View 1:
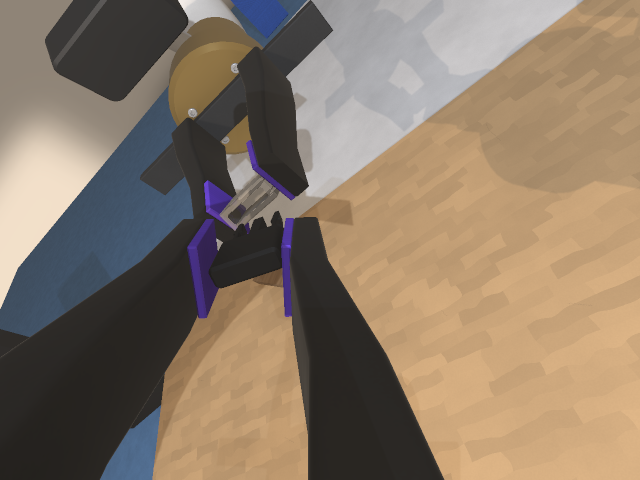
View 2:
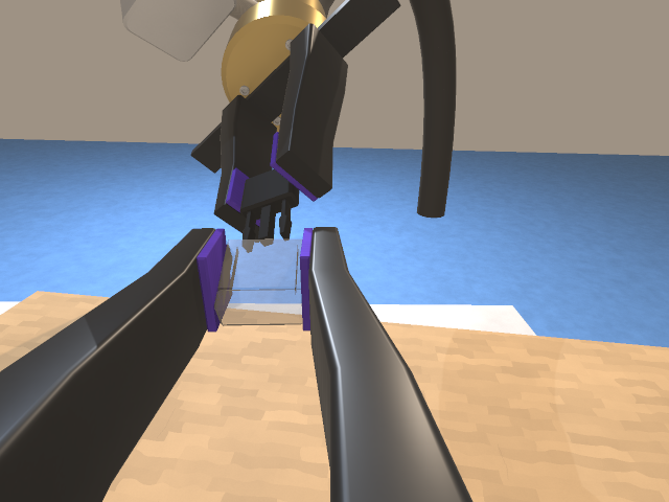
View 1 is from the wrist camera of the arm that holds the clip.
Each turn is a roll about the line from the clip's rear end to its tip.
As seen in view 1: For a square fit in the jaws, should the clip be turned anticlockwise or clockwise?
clockwise
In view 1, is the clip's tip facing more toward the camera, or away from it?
away
